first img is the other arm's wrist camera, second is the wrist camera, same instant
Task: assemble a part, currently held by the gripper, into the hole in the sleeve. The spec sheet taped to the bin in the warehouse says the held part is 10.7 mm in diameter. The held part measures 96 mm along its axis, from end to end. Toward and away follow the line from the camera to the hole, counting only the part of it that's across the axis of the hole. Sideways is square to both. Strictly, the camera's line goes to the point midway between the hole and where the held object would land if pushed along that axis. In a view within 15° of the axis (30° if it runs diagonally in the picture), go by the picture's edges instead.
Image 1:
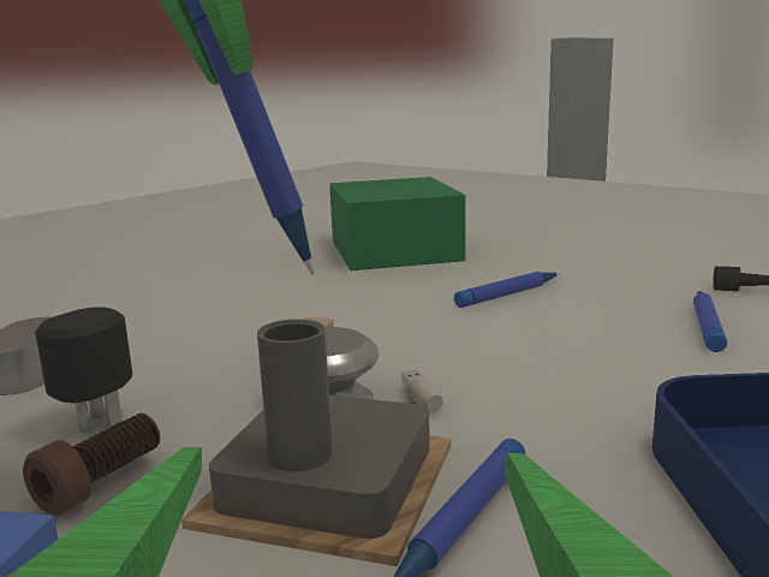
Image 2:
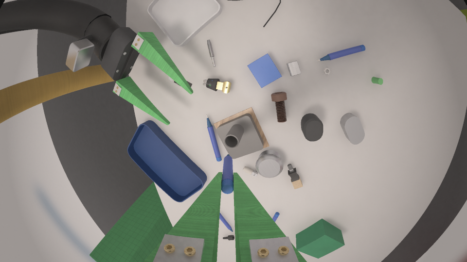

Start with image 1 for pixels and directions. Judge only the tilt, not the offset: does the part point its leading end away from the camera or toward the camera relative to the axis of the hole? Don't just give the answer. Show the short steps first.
If it were straight, the part would be seen about 75° from end-on
It's seen about 78° from end-on
Its tail end leans 78 - 75 = 3° away from the camera, so its leading end points toward the camera
Answer: toward

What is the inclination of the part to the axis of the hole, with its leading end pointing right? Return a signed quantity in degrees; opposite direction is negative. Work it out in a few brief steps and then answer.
Leading end at [313, 274]
50 mm back along its center line: [256, 132]
If it were straight, that would be at [303, 123]
The difference has a component of 47.8 px left
At about 3.17 px/mm, that's 47.8 / 3.17 = 15.1 mm
Its tail end leans asin(15.1 / 50) = 18° that way, so its leading end points right
Answer: 18

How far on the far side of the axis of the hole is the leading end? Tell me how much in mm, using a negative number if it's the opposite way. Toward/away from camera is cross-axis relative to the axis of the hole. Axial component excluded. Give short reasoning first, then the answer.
Image 1: leading end at [313, 274], hole at [291, 330]
Image 2: leading end at [228, 154], hole at [231, 141]
Let g be the gap along the axis, d the offset away from image 1's camera, and s the offset to the right in image 1
s ≈ 8.6 mm
In image 1 it looks 18.0 mm out along the axis: 0.94 g + 0.34 d - 0.01 s = 18.0
In image 2 it looks 4.5 mm across the axis (right is positive): 0.98 d - 0.21 s = 4.5
Solving: g = 16.9 mm, d = 6.4 mm
Answer: 6.4

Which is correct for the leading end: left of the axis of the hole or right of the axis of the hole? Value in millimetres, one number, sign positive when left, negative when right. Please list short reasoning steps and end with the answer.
Leading end at [313, 274], hole at [291, 330]
Gap along the axis ≈ 16.8 mm
Pushed straight in, it lands at [316, 321]
Its miss has a component of 25.6 px right
Scale that way ≈ 2.97 px/mm
Offset = 25.6 / 2.97 = 8.6 mm
Answer: -8.6
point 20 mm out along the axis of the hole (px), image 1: [286, 272]
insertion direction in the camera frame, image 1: [0.03, 0.96, 0.29]
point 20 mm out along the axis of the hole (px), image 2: [227, 148]
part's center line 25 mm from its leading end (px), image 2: [228, 160]
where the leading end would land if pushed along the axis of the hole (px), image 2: [231, 148]
